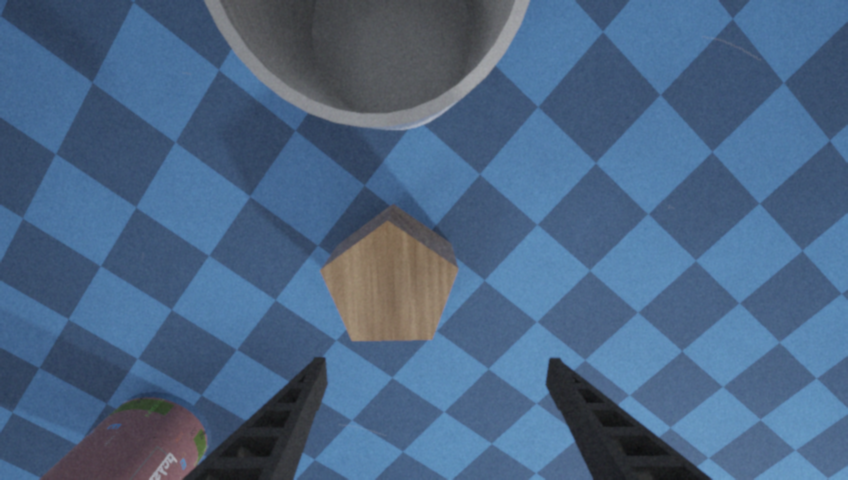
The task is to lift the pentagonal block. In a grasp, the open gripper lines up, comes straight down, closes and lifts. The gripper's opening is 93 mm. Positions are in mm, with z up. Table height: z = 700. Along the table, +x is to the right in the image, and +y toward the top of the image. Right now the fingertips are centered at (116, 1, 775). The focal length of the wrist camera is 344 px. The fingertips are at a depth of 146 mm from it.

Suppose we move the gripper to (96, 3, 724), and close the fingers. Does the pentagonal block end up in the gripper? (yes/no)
yes

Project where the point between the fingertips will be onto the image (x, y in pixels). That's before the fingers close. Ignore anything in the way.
(396, 308)

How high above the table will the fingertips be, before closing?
24 mm
